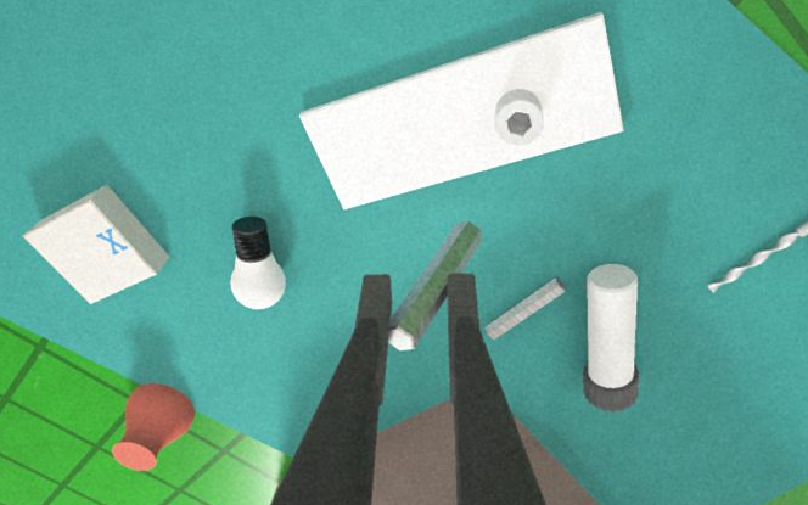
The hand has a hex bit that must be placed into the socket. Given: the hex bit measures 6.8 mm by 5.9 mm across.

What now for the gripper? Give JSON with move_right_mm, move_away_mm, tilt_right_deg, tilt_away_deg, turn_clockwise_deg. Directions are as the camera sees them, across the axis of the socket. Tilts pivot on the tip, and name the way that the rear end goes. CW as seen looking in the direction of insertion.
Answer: {"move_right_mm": 12.5, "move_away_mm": -3.1, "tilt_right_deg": 21, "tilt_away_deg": -7, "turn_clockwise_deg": -18}
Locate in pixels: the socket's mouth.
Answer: (519, 123)
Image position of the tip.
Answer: (469, 231)
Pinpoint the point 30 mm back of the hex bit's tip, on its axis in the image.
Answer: (409, 323)
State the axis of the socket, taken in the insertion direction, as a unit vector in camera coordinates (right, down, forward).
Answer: [0.09, -0.59, 0.80]
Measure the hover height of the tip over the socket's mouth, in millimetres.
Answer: 54.4 mm
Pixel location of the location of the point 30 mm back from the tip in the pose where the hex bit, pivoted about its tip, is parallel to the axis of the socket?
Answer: (463, 316)
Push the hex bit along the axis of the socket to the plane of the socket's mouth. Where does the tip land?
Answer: (475, 135)
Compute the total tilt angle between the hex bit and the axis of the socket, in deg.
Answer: 22°
